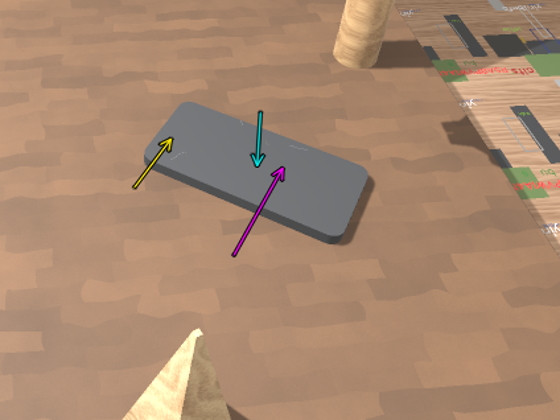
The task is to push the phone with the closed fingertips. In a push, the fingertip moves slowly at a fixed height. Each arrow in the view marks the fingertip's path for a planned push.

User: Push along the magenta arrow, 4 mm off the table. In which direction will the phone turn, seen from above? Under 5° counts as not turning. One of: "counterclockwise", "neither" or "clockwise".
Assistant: counterclockwise
